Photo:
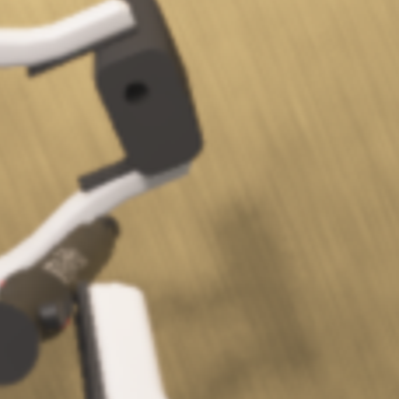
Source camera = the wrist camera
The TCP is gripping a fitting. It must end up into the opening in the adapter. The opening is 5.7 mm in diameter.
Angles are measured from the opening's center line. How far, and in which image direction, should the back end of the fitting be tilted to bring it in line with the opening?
8.9° to the right
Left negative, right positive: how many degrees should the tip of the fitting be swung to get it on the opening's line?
-8.9°
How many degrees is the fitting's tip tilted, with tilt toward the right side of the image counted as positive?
8.9°
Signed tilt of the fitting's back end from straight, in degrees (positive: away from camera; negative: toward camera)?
-20.5°
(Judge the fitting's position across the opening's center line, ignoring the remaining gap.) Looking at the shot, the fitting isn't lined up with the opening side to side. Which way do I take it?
Right
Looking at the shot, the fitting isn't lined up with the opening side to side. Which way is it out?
Left
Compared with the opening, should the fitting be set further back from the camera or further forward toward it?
Further back
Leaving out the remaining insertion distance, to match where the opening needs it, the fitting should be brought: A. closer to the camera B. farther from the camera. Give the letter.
B
